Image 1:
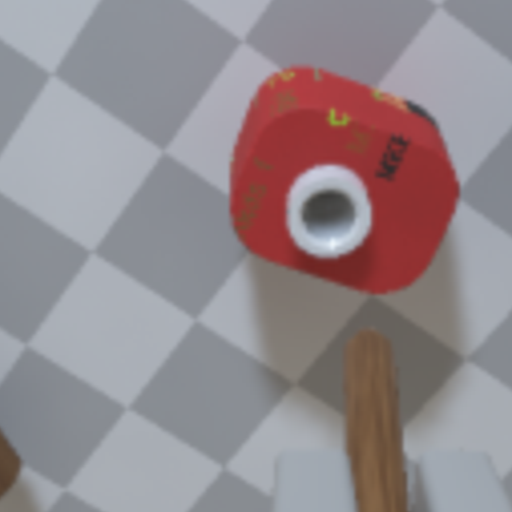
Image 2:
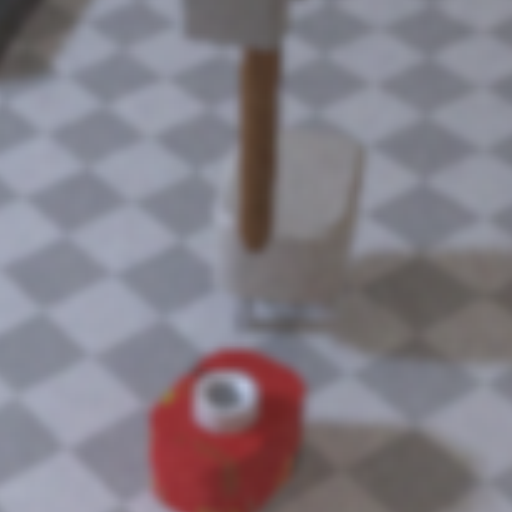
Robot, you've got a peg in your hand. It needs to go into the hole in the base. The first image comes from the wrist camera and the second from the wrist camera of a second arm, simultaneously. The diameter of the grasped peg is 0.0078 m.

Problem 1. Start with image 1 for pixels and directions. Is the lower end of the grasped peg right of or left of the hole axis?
Right

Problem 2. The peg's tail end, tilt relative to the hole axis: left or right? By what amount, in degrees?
3° left

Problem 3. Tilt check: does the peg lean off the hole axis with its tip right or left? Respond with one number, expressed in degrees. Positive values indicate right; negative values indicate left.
3

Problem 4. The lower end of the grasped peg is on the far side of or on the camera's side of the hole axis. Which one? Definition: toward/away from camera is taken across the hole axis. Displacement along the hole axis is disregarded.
Far side
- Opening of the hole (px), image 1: [329, 217]
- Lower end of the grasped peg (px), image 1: [367, 341]
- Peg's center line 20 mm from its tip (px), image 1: [371, 404]
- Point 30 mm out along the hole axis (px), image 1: [339, 288]
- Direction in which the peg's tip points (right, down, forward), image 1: [0.08, -0.55, 0.83]
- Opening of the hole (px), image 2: [225, 392]
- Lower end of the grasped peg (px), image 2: [255, 247]
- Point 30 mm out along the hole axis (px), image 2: [228, 291]
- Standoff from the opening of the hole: 39.3 mm
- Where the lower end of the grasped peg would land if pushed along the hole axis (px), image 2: [249, 385]
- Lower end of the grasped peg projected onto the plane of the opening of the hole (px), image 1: [350, 242]

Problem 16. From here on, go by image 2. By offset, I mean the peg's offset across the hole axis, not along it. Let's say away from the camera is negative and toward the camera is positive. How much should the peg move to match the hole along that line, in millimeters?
+2.7 mm

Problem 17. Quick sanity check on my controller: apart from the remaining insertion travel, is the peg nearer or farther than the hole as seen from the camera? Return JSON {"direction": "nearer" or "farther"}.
{"direction": "farther"}
